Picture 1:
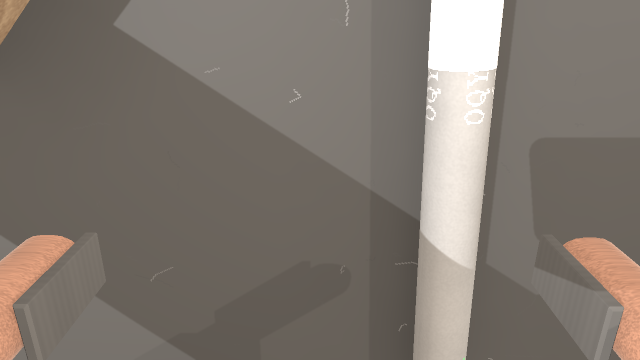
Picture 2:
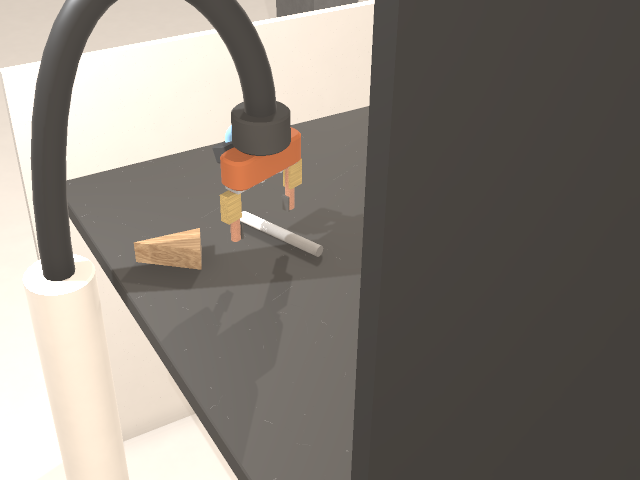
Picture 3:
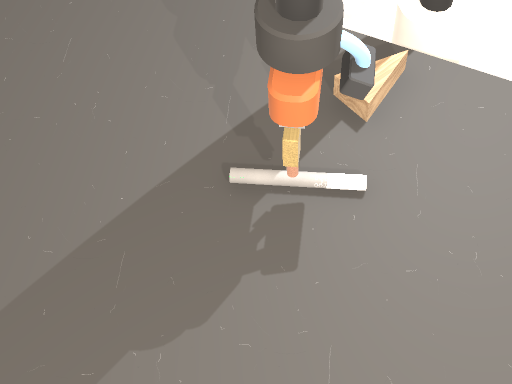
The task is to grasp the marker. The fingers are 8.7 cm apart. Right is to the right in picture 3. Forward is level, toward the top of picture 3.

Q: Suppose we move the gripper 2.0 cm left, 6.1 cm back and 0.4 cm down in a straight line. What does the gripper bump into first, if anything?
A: Nothing
